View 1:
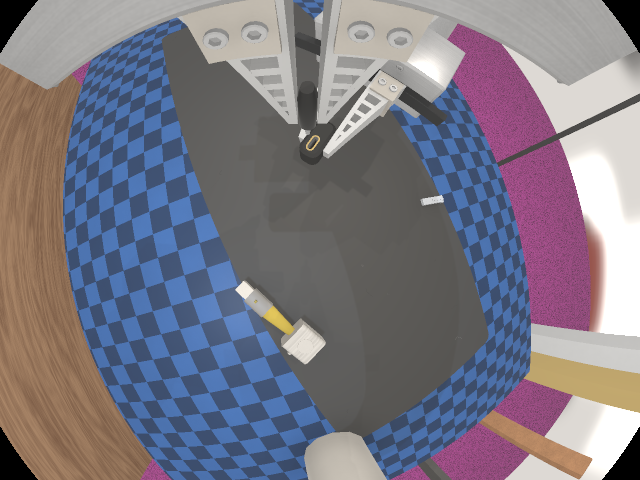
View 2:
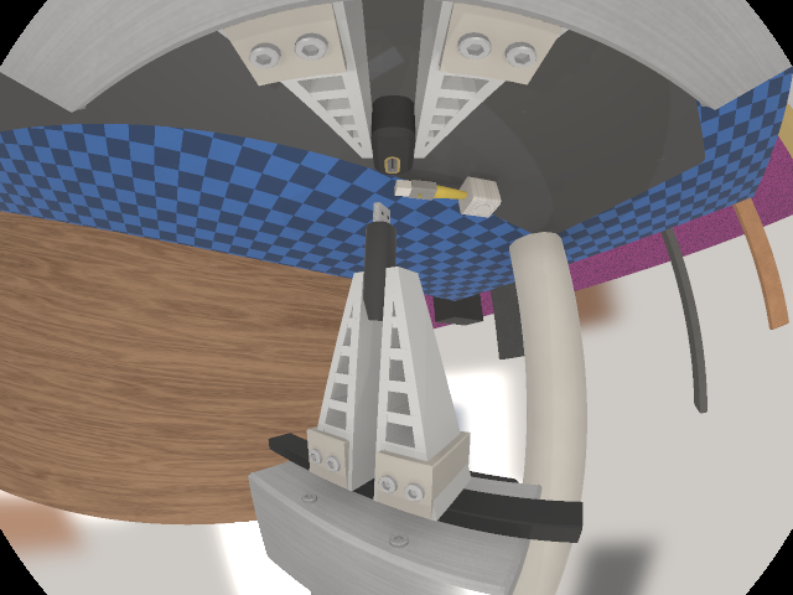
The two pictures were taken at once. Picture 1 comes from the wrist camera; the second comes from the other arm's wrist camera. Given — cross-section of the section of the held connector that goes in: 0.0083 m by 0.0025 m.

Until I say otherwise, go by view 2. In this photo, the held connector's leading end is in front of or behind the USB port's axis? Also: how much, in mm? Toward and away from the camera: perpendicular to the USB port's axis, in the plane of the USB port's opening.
0 mm
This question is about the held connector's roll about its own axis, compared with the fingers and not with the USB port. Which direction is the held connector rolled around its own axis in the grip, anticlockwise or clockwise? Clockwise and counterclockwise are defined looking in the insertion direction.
clockwise
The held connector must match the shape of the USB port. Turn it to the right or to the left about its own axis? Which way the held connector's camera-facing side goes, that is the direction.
right
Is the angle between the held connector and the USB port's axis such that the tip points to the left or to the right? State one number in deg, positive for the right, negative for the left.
+1
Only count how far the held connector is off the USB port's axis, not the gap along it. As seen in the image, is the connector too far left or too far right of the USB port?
Too far left
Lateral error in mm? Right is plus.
-3 mm
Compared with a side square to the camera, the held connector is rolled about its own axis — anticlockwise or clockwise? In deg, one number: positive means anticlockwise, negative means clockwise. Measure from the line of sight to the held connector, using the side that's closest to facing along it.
+30
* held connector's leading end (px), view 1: (308, 128)
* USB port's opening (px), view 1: (312, 142)
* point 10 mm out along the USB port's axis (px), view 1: (313, 135)
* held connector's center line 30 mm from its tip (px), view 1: (307, 95)
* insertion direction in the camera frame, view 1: [-0.05, -0.02, 1.00]
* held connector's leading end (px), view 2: (382, 206)
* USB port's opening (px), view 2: (392, 165)
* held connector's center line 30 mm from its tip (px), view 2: (379, 300)
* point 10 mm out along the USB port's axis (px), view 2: (392, 190)
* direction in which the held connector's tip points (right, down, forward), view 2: [0.02, -0.99, 0.12]
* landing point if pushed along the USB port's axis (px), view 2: (382, 165)
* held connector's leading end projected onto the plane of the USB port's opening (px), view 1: (308, 139)
